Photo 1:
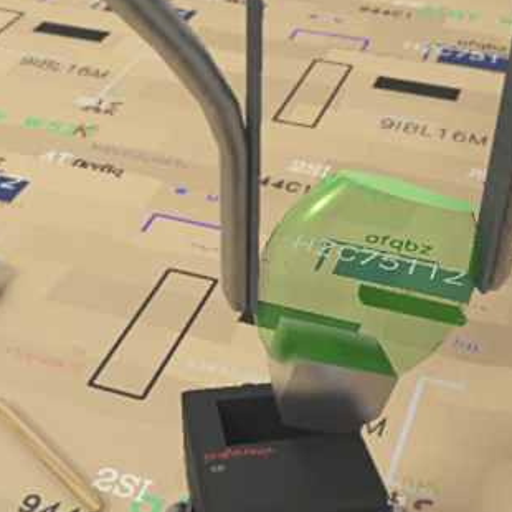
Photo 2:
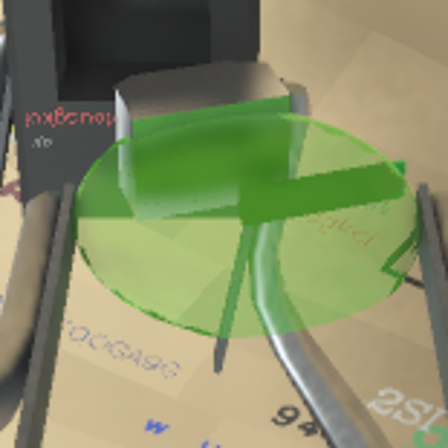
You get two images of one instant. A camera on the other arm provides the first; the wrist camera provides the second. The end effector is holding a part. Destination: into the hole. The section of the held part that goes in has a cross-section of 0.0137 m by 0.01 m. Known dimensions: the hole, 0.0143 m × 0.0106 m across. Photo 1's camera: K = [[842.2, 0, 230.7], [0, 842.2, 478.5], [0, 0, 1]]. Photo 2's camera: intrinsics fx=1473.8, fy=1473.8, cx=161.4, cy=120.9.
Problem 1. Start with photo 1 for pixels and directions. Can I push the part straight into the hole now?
No. Swing the part's tail end 18° left and 4° toward the camera, pivoting on its tip. Shift the part 5 mm left and 3 mm away from the camera. Then push it straight in.

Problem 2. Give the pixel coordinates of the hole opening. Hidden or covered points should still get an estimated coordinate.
(272, 417)

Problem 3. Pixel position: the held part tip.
(308, 415)

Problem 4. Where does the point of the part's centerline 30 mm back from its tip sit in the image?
(402, 203)

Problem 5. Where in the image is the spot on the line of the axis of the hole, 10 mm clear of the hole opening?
(273, 355)

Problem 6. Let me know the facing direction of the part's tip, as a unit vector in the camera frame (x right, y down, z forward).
[-0.30, 0.76, 0.58]

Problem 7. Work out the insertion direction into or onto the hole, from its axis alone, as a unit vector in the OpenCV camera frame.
[0.01, 0.76, 0.65]

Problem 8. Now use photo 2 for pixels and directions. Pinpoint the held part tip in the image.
(178, 99)

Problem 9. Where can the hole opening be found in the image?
(132, 50)

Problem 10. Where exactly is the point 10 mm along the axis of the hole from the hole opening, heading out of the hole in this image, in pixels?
(124, 104)

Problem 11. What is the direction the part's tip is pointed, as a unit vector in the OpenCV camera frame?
[-0.26, -0.48, 0.84]

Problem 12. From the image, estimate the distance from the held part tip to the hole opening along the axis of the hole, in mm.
2 mm

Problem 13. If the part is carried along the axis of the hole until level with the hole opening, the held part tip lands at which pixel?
(179, 86)

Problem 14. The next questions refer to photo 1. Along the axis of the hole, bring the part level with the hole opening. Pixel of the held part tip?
(307, 430)
